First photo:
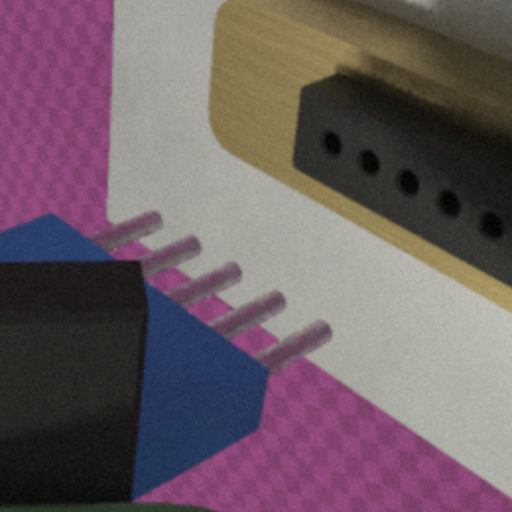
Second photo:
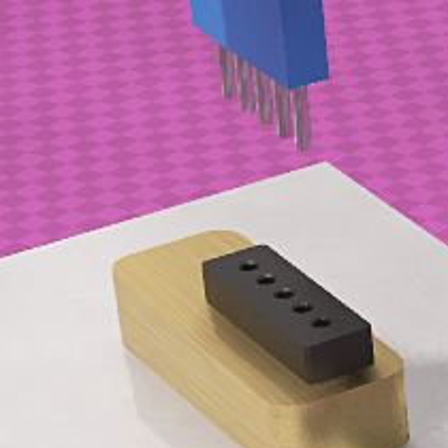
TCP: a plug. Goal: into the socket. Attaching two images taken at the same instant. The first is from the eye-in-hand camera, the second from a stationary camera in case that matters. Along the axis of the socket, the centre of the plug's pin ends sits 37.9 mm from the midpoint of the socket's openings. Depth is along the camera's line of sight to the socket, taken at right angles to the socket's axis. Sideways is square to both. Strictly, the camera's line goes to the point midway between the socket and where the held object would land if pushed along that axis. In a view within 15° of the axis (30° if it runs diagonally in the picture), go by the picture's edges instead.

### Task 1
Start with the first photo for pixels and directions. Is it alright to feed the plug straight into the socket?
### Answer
Yes. It's lined up and straight, so guide it straight in.
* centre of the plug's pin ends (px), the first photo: x=234, y=272
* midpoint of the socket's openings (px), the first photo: x=407, y=183
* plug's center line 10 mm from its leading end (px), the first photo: x=177, y=299
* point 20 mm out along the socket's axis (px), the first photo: x=323, y=226
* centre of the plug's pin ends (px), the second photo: x=266, y=121
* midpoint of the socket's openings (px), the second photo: x=284, y=293
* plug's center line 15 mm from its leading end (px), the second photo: x=259, y=50
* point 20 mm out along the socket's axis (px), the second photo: x=275, y=204
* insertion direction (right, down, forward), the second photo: [0.05, 0.80, 0.59]
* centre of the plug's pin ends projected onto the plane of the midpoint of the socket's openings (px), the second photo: x=284, y=293
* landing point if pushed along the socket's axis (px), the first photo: x=408, y=183
